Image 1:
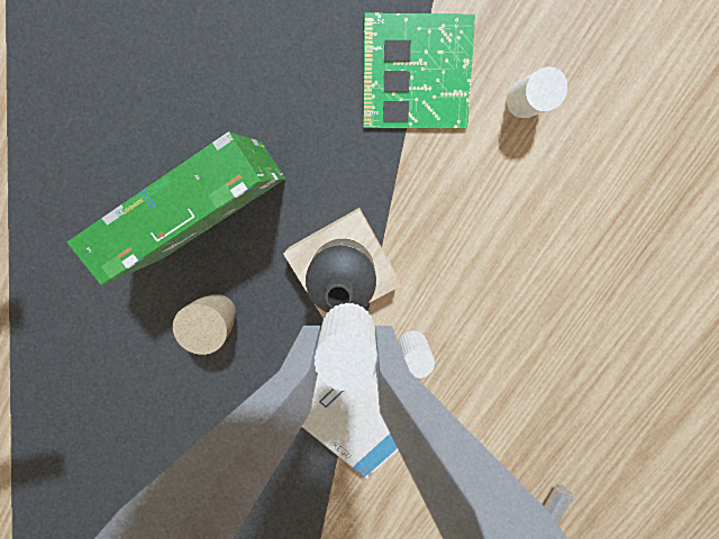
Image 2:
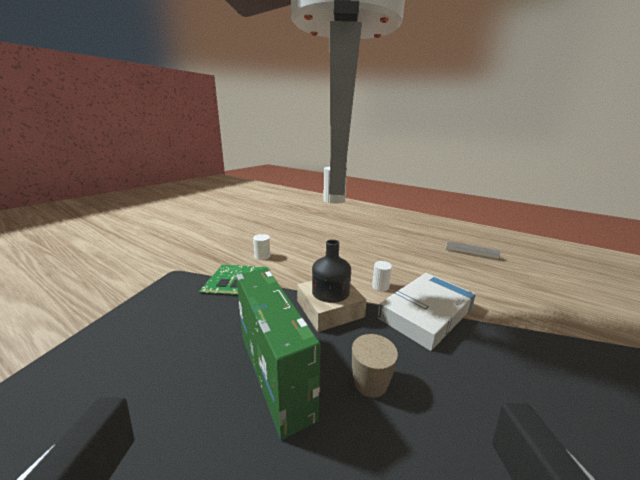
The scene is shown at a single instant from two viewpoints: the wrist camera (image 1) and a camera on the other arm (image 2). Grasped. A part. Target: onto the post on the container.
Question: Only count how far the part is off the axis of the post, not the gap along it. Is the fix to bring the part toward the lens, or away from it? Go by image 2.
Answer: Toward the lens, 4.9 mm.

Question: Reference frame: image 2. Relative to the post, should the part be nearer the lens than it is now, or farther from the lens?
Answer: Nearer

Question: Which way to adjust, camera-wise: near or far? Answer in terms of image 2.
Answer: Near.
